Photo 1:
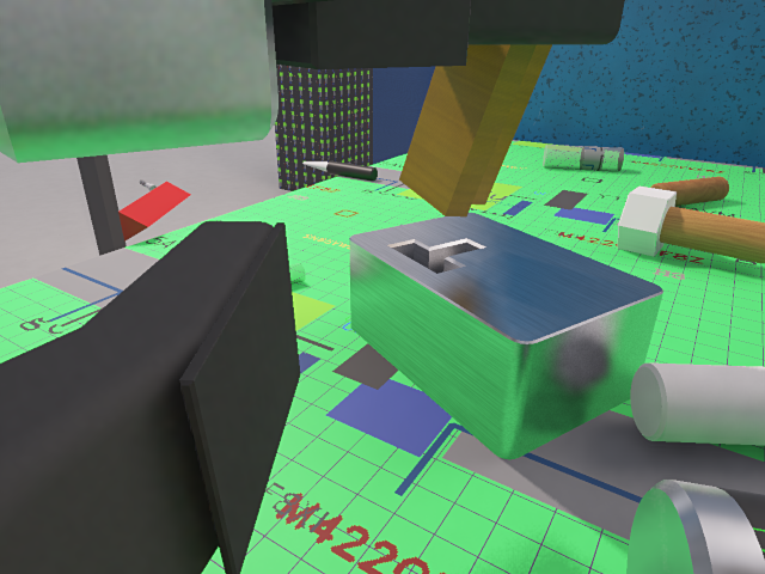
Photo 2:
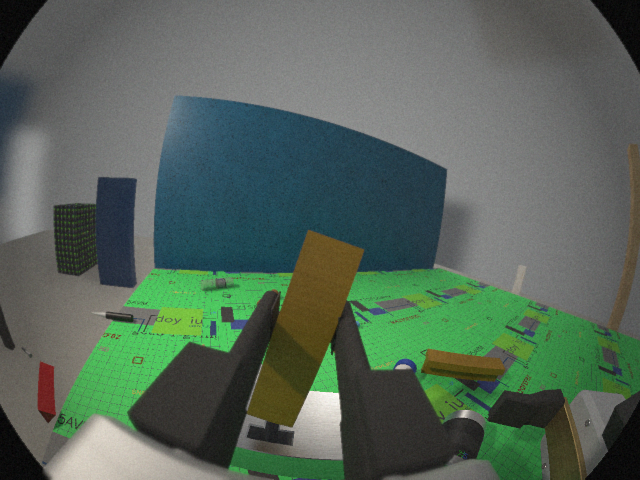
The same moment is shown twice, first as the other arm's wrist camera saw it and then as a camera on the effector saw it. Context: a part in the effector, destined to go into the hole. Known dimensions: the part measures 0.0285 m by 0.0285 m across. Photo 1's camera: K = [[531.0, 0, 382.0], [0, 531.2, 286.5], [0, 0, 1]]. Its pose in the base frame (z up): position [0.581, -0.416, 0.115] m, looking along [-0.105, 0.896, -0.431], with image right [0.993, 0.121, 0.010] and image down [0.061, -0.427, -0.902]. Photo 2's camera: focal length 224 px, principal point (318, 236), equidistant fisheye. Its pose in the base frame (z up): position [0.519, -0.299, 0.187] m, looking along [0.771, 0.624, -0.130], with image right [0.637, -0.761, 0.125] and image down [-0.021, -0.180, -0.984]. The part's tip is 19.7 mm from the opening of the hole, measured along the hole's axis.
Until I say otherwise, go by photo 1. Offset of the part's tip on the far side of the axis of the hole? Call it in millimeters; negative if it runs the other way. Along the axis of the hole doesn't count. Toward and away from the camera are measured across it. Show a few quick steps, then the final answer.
Photo 1: tip at (450, 198), hole at (444, 250)
Photo 2: tip at (272, 407), hole at (272, 425)
Let g be the gap along the axis, d the offset away from photo 1's camera, and s the offset to the right in photo 1
s ≈ 1.0 mm
In photo 1 it looks 18.8 mm out along the axis: 0.93 g + 0.36 d = 18.8
In photo 2 it looks 0.0 mm across the axis (right is positive): -0.66 d + 0.75 s = 0.0
Solving: g = 19.8 mm, d = 1.1 mm
Final answer: 1.1
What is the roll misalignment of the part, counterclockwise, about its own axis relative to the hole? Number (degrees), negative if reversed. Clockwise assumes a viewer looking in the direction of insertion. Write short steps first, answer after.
Across its tip, its midline runs from (428, 182) to (475, 217)
Matched to the hole, that would run from (428, 182) to (474, 217)
So it's rolled about 1° counterclockwise
Final answer: 1
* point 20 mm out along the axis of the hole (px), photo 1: (447, 198)
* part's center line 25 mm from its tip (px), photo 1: (476, 132)
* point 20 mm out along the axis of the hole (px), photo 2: (272, 409)
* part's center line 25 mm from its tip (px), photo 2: (282, 380)
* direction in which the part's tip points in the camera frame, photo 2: [-0.33, 0.94, -0.07]
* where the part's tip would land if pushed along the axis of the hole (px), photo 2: (272, 423)
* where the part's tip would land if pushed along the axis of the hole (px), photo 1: (447, 249)
